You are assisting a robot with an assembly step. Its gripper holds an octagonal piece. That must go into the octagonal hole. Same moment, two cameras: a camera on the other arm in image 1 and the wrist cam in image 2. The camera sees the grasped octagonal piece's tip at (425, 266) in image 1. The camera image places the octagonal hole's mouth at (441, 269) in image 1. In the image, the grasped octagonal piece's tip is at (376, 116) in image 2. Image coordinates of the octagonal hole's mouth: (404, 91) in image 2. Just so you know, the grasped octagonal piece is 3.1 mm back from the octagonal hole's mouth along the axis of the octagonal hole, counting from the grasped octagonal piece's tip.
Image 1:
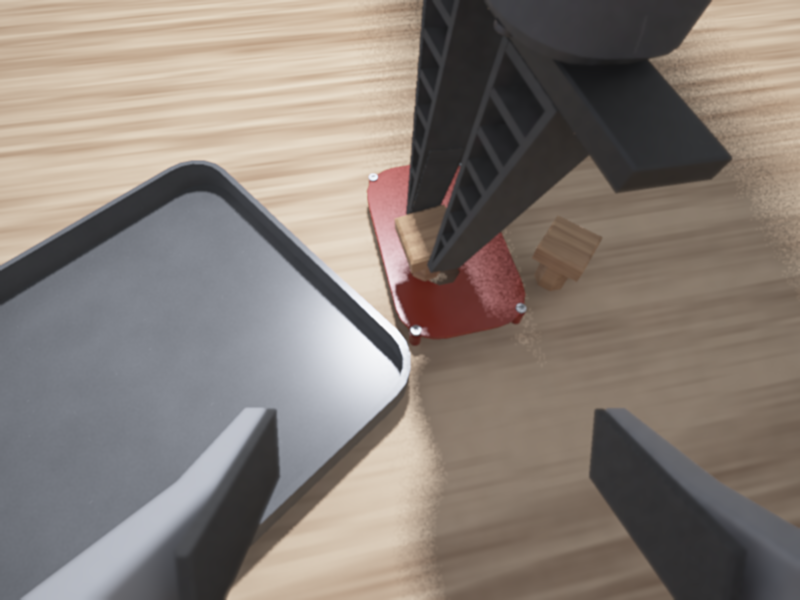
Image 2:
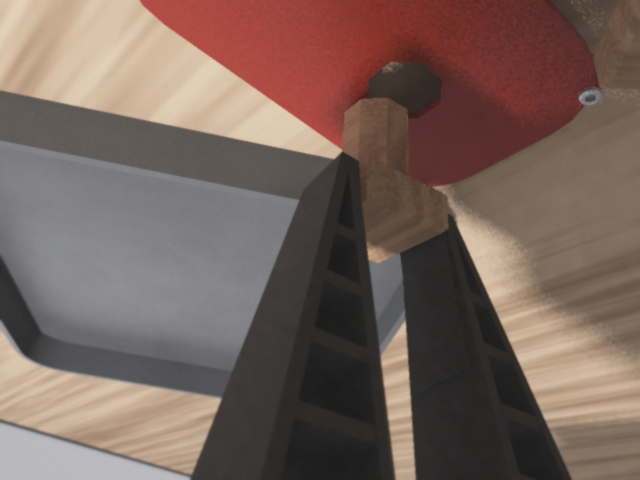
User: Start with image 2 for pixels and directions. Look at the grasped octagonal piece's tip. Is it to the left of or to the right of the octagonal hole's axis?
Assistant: Left
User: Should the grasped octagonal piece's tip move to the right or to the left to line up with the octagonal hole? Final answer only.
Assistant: Right
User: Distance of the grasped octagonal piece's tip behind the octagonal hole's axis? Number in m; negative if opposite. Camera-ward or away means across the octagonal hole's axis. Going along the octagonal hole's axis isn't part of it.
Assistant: 0.0045
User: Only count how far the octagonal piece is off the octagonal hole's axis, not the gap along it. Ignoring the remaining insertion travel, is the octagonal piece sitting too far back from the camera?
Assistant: Yes.
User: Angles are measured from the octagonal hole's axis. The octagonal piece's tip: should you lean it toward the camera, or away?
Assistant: away
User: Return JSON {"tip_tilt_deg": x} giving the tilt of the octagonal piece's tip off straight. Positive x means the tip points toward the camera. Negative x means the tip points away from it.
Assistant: {"tip_tilt_deg": 7}
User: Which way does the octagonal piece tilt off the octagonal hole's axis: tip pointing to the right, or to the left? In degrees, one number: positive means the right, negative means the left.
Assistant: -2
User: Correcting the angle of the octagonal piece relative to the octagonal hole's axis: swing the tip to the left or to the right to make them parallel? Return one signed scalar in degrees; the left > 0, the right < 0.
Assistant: -2
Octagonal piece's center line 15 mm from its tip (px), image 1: (427, 250)
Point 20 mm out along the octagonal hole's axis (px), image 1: (446, 242)
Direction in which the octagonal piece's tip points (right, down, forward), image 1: [0.01, 0.37, 0.93]
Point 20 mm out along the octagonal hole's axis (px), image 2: (401, 162)
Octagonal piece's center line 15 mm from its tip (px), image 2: (375, 173)
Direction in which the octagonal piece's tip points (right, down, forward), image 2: [0.07, -0.89, 0.46]
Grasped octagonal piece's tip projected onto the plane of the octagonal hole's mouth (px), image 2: (377, 106)
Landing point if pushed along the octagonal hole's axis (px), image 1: (424, 270)
